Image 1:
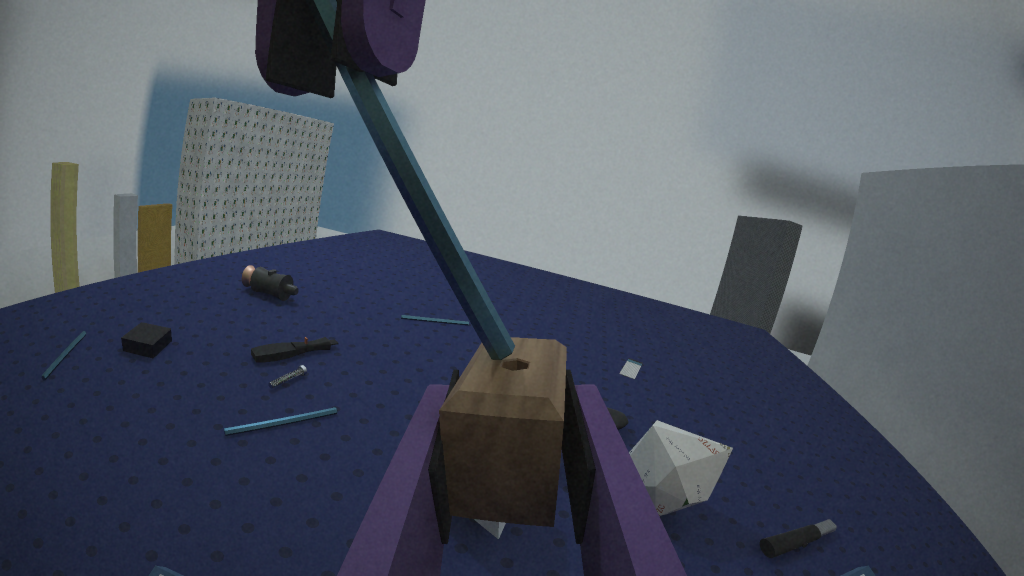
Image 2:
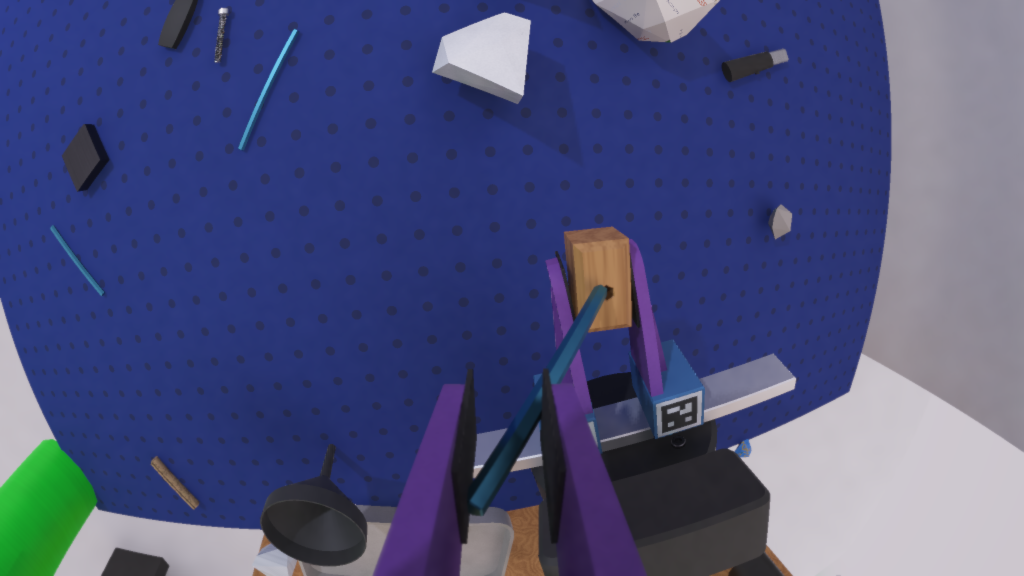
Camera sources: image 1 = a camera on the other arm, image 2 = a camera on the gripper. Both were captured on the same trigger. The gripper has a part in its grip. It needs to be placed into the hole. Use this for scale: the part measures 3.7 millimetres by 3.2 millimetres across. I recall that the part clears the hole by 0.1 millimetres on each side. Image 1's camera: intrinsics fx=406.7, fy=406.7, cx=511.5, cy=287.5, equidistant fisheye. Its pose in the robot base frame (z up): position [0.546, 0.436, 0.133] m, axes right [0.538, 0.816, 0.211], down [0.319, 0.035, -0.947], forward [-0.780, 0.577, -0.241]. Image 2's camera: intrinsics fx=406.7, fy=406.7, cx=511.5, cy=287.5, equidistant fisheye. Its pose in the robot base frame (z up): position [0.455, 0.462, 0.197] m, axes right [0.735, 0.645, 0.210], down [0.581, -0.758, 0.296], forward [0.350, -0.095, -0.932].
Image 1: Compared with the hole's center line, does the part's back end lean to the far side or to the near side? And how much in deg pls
near side, 3°
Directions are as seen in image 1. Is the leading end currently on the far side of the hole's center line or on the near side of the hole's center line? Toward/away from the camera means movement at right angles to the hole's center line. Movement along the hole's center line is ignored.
far side
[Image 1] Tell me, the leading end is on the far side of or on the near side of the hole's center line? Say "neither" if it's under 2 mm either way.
neither
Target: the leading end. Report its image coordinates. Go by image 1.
(504, 354)
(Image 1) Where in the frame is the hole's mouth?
(515, 364)
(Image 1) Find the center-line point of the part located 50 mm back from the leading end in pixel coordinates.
(335, 31)
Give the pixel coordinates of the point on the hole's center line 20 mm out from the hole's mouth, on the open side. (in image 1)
(517, 211)
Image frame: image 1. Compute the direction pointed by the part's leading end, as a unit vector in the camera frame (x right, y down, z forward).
[0.45, 0.86, 0.23]
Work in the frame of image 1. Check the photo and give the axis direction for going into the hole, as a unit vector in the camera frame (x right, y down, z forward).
[-0.02, 0.98, 0.21]
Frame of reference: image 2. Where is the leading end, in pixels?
(600, 290)
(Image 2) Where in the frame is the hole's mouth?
(606, 293)
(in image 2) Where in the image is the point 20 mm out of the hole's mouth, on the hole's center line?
(628, 325)
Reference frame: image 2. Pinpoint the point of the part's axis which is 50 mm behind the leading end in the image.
(515, 439)
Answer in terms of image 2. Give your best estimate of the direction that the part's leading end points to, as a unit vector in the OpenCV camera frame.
[0.42, -0.44, 0.79]
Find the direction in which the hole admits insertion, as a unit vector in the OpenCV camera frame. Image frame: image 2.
[-0.01, -0.32, 0.95]
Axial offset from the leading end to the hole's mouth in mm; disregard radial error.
1 mm
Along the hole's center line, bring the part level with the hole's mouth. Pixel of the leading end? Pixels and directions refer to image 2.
(599, 289)
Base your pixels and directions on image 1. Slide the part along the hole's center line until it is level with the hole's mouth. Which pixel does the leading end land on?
(504, 360)
